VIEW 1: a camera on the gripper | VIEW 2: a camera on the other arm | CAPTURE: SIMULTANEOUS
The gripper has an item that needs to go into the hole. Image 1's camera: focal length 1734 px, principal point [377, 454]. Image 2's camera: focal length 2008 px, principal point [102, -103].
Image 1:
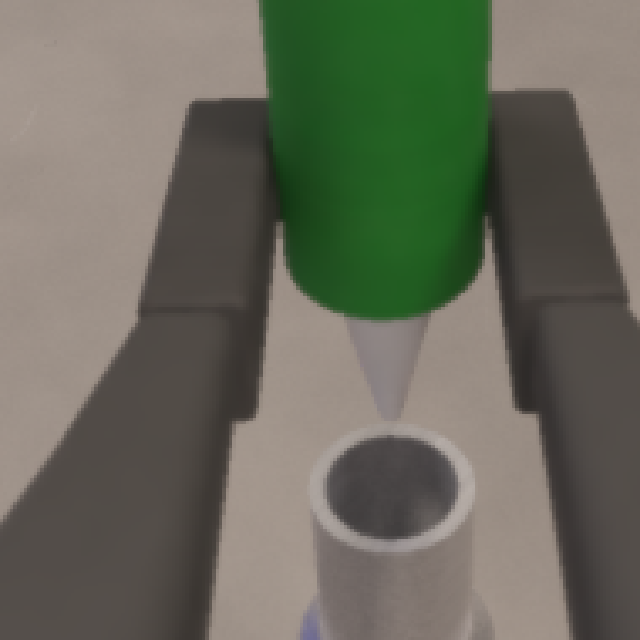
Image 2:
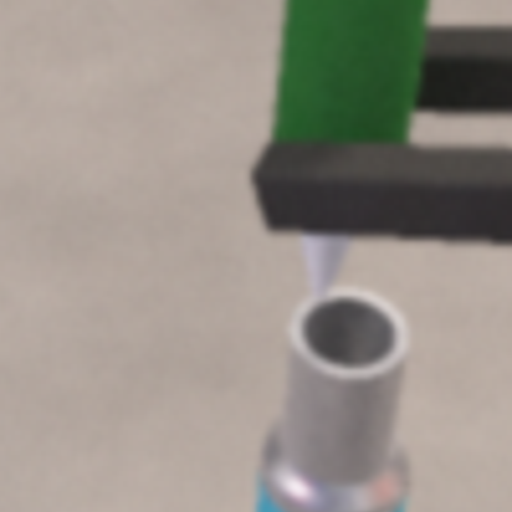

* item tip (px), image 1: [390, 413]
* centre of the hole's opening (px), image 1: [391, 486]
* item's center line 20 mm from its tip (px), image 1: [385, 264]
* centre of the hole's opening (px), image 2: [349, 332]
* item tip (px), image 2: [320, 293]
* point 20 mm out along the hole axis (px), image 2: [360, 225]
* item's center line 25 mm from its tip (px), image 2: [337, 158]
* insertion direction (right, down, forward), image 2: [0.00, 0.82, 0.57]
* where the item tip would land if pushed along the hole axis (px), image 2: [317, 321]
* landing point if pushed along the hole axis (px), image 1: [391, 449]
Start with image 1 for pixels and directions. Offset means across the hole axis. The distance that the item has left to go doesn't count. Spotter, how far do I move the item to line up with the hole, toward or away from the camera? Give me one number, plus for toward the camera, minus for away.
+5 mm
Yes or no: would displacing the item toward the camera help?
Yes
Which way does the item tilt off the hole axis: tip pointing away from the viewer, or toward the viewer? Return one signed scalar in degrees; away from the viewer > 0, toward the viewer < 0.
1.3
